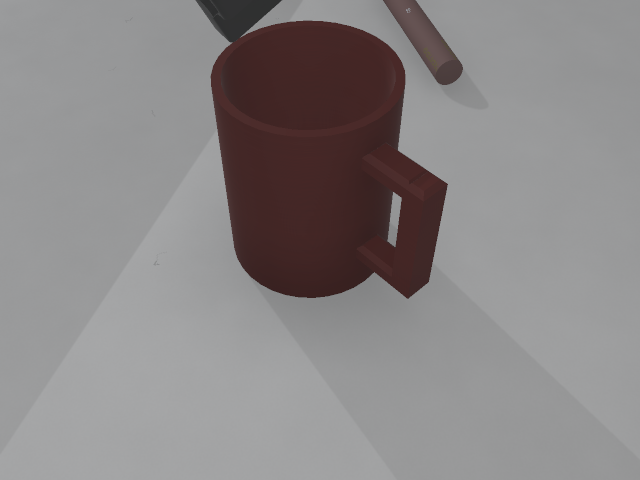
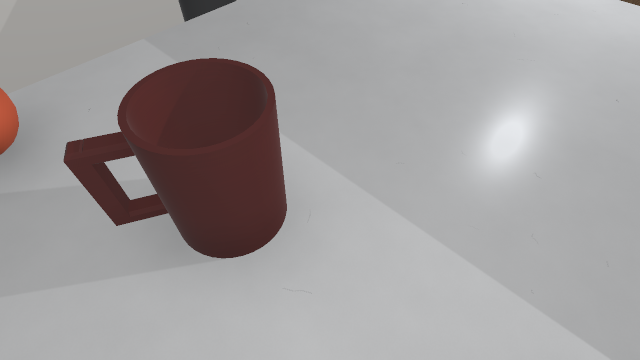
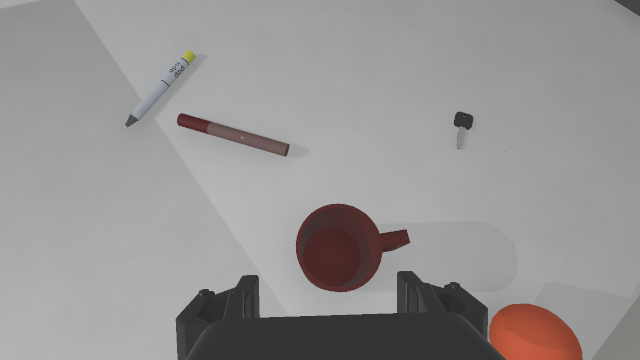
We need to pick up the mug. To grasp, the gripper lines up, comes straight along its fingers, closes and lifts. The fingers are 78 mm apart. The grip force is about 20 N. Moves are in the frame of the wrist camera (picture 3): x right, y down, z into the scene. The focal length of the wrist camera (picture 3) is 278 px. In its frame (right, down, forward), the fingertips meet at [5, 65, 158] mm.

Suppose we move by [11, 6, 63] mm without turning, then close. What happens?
It's held firmly, and lifts cleanly.
